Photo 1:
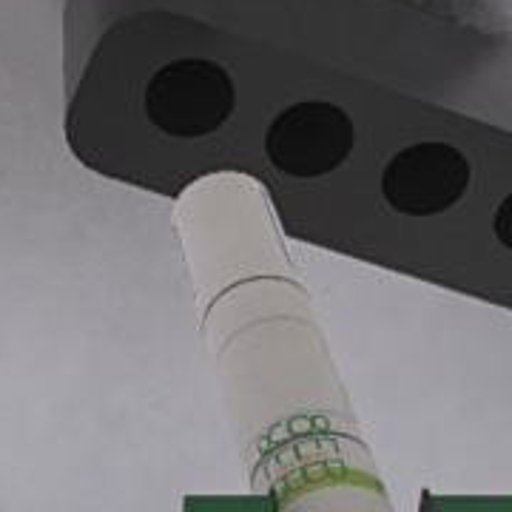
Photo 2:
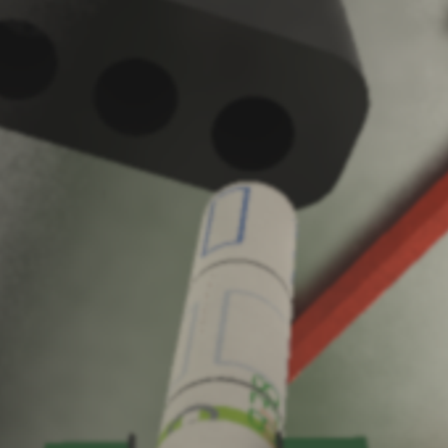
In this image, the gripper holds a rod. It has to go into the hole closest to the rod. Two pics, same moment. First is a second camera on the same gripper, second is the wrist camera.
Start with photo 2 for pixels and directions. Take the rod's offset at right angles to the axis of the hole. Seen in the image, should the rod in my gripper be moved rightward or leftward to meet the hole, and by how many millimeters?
Rightward, 2 mm

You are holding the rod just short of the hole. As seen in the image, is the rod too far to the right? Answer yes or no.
No

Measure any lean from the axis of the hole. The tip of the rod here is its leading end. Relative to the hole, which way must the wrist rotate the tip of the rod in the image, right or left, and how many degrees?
Left, 6 degrees

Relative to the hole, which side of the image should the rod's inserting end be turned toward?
Left

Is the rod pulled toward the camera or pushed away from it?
pulled

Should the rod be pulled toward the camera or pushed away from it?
pushed

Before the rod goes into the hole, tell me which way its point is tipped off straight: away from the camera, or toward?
Away

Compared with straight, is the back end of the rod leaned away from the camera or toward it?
Toward the camera

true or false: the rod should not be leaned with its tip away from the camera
true
